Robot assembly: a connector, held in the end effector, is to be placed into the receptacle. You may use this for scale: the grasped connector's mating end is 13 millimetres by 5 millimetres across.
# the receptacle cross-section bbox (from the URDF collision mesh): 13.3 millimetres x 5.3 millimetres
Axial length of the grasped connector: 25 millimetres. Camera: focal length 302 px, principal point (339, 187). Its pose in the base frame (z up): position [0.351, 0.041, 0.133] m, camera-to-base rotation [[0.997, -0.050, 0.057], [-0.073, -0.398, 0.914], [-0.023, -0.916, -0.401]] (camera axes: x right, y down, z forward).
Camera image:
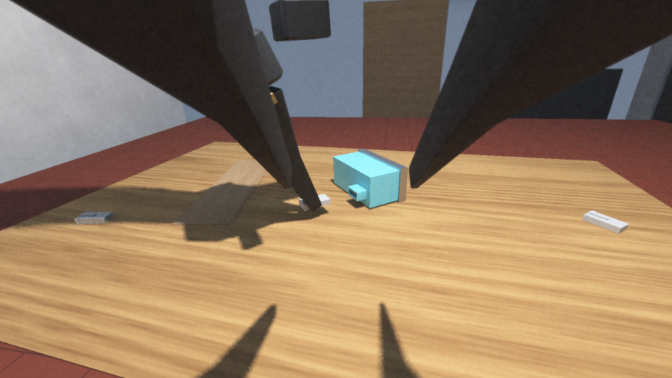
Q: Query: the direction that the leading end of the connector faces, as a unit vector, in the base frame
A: [0.92, 0.40, 0.00]
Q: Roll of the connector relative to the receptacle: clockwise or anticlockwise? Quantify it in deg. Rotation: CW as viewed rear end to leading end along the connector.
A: Can't tell exactly from this view: probably between 24° clockwise and 9° anticlockwise. I'd look again from closer, or from another side.
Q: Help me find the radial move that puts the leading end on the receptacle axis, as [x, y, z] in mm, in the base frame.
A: [1.2, -2.7, 0.1]
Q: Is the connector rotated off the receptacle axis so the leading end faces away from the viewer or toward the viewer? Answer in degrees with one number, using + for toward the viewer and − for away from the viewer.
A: +1
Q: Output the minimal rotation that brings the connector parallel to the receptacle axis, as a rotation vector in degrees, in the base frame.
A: [0, 0, 1]
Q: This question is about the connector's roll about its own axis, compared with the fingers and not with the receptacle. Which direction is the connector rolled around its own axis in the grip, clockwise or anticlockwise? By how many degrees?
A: Unclear from this view: probably between 19° clockwise and 14° anticlockwise. I'd look again from closer, or from another side.
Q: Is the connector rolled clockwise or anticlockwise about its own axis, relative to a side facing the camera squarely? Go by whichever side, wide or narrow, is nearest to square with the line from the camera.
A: Clockwise
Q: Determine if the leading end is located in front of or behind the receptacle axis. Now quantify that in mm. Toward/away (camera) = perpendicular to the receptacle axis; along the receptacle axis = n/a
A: Behind, 2.7 mm
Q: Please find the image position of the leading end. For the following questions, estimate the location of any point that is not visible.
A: (327, 198)
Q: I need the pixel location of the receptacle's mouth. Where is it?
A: (352, 193)
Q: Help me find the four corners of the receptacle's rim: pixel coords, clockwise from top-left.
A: (348, 188), (356, 193), (356, 199), (349, 193)
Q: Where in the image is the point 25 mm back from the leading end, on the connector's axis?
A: (301, 205)
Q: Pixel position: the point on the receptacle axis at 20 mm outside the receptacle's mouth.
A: (333, 198)
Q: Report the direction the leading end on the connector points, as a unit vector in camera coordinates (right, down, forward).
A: [0.89, -0.21, 0.42]
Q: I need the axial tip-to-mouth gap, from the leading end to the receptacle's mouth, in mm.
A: 24.7 mm
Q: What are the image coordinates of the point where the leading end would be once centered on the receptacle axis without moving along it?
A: (329, 199)
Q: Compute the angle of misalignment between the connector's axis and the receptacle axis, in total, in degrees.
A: 1°
